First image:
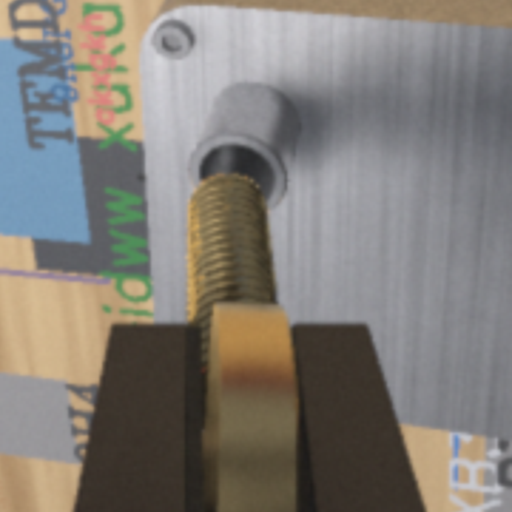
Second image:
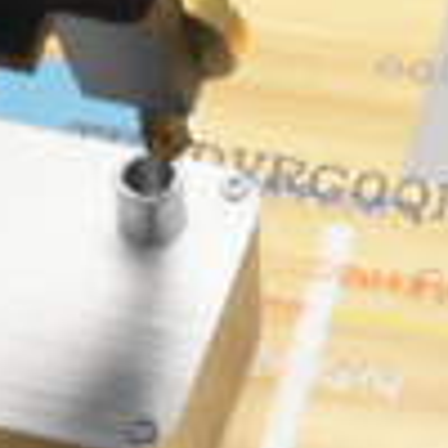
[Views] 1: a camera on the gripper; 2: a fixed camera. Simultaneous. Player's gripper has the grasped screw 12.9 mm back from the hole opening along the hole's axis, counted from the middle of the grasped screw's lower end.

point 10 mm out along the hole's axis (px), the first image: [222, 223]
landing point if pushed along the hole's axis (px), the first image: [246, 147]

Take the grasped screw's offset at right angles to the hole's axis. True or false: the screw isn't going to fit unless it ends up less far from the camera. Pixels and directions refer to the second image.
False

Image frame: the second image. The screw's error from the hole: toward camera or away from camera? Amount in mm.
Toward camera, 2.8 mm.
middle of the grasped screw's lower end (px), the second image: [168, 139]

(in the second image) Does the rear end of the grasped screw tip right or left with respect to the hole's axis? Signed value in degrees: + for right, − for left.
-2

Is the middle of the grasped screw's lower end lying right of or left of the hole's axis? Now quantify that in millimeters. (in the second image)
right, 4.1 mm

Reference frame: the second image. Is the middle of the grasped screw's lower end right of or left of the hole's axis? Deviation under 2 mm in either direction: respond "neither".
right
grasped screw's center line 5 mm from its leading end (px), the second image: [166, 126]
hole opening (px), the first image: [237, 176]

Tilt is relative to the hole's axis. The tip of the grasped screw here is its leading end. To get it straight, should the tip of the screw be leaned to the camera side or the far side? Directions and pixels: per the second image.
Lean it 13° to the camera side.

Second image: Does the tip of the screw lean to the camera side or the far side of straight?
It leans to the far side, by 13°.
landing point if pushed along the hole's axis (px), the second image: [171, 185]
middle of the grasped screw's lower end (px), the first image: [227, 206]
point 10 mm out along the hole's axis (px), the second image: [146, 139]
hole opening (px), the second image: [148, 175]
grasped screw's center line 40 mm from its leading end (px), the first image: [241, 473]

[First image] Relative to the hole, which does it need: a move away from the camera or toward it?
away

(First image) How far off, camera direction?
5.0 mm too close to the camera.
